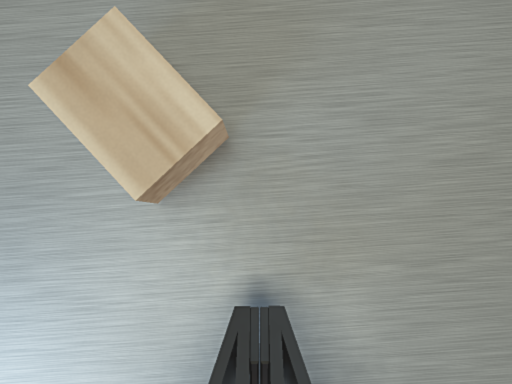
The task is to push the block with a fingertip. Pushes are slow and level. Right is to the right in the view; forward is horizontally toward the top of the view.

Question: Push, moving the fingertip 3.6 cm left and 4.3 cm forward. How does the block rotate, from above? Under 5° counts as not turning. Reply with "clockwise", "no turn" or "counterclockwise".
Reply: clockwise
